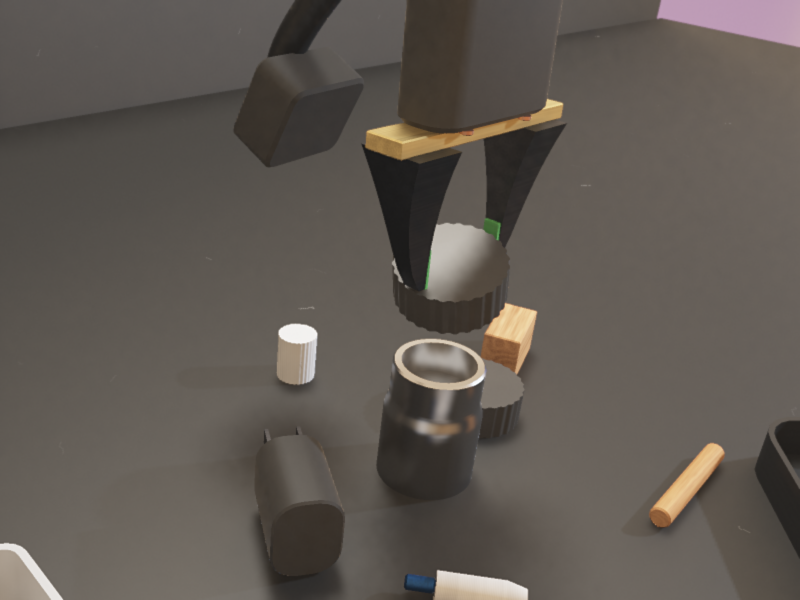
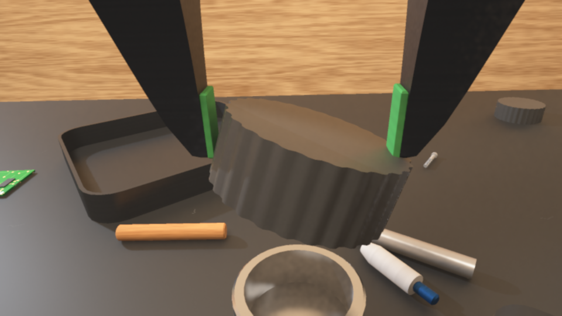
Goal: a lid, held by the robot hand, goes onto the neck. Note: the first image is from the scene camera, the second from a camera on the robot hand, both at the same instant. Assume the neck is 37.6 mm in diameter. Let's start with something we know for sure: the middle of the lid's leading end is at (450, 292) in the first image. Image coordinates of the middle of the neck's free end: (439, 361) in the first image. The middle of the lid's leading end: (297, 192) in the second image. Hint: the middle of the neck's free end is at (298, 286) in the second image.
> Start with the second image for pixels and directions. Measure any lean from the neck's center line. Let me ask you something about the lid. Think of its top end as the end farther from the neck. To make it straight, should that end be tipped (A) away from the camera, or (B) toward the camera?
B
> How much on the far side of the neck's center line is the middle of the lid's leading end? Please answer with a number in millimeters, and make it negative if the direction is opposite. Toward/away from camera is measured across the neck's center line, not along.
0.0
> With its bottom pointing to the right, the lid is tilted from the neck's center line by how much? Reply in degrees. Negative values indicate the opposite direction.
-17.7
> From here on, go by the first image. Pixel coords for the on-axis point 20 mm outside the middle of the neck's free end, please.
(446, 318)
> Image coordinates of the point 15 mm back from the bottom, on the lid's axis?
(450, 263)
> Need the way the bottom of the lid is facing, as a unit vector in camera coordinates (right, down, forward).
[0.02, 0.71, 0.70]
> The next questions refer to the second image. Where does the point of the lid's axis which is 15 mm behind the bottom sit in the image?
(317, 135)
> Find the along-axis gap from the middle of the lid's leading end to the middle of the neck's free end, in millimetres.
31.0 mm
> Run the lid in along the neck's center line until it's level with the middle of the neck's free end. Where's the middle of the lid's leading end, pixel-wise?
(298, 286)
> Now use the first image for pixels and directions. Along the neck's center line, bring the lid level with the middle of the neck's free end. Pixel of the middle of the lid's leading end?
(439, 362)
